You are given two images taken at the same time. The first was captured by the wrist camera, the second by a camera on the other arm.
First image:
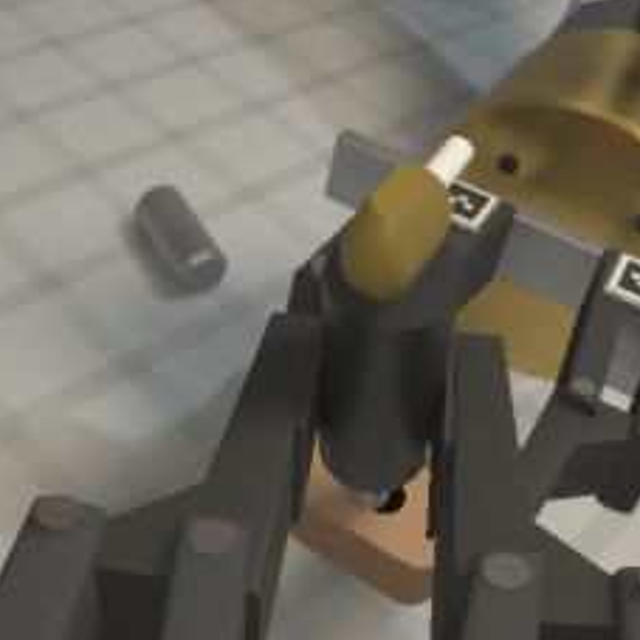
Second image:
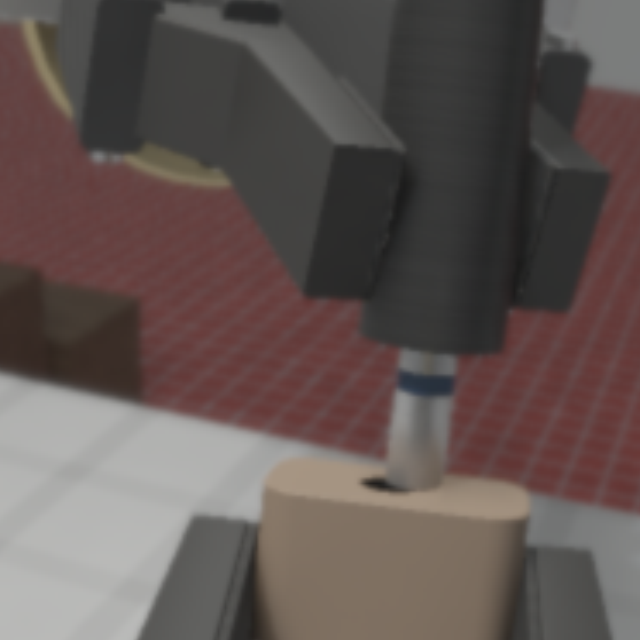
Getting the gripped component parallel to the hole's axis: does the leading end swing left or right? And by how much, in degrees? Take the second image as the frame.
1° right
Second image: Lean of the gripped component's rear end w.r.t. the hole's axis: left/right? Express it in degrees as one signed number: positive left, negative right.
-1
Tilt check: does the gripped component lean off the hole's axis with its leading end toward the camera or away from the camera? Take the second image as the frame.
Away
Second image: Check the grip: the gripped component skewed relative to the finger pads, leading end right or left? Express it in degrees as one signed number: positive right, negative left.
0
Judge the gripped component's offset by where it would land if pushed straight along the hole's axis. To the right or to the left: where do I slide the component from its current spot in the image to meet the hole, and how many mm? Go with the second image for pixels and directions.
To the left, 2.5 mm
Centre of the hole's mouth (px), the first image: (385, 496)
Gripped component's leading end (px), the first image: (367, 493)
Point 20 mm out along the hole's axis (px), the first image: (395, 434)
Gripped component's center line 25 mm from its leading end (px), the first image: (378, 407)
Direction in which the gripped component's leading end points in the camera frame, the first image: [0.01, 0.71, 0.71]
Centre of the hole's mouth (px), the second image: (388, 485)
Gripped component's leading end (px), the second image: (413, 482)
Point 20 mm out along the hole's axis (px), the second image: (409, 294)
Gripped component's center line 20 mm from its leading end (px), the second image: (436, 294)
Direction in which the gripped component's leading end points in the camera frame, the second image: [-0.10, 0.98, 0.19]
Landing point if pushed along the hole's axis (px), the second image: (412, 485)
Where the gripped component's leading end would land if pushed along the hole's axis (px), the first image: (367, 494)
